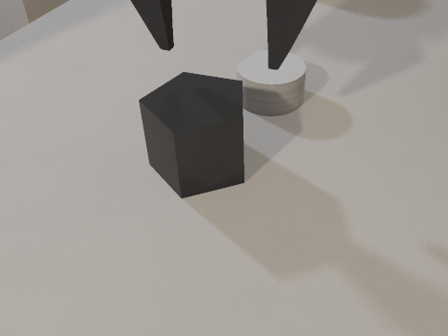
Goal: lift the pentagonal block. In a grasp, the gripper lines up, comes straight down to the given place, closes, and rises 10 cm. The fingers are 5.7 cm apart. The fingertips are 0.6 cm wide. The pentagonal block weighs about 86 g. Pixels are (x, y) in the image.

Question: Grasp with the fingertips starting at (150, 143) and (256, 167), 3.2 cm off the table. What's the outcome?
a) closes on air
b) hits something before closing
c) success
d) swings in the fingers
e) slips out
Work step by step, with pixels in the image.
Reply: Way in: clear.
The fingers overlap it by 1.3 cm from their tips.
They meet a corner or a slope.
That's too steep for friction to hold.
Answer: e
